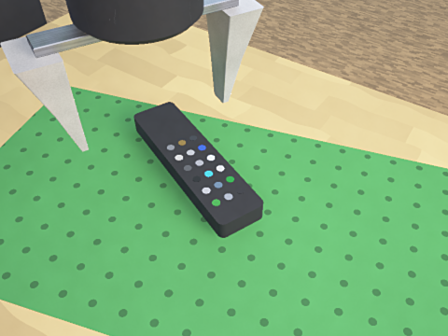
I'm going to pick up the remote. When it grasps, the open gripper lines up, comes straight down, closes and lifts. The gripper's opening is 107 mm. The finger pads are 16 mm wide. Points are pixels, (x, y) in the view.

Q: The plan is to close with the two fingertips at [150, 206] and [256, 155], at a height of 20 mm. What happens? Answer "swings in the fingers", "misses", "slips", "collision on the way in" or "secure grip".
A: misses
